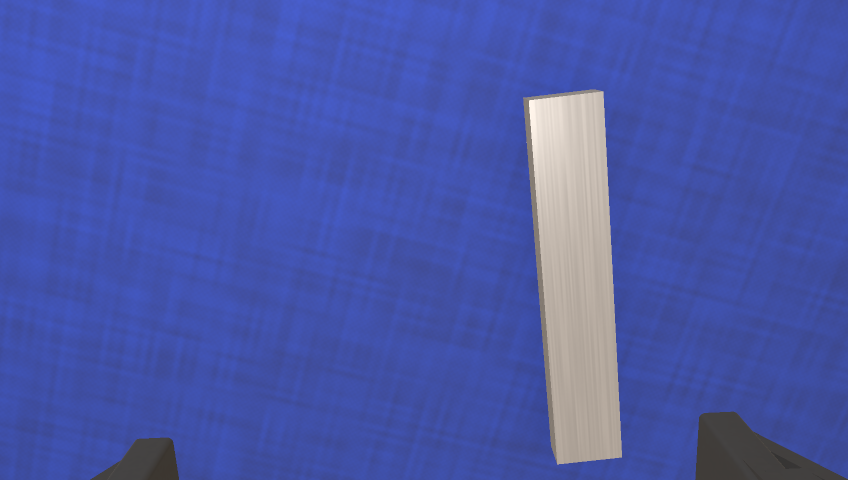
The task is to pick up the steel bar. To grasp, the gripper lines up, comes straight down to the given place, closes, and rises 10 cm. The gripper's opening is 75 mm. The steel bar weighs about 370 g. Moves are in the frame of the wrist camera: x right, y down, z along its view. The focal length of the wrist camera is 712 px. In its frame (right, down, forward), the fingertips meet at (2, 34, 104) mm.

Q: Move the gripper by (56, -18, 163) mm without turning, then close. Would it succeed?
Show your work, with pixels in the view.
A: Open fingertips: (479, 289) and (679, 279)
Their height above the table: 5 mm
Way in: clear.
The fingers overlap it by 8 mm from their tips.
Width at the pads: 25 mm
Once gripped, the pads press on it head-on.
Weight: about 370 g
Center of mass: (574, 285), 0 mm horizontally from the middle of where it's gripped
The pads can hold that.
Answer: Yes.

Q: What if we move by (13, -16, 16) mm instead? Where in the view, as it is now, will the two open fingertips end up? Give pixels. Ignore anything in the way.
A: (288, 360) and (733, 339)

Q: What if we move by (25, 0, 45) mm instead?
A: (372, 410) and (730, 394)

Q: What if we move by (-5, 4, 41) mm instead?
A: (226, 436) and (595, 419)

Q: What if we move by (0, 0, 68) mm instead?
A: (277, 388) and (587, 374)

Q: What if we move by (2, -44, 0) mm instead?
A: (192, 182) and (706, 158)
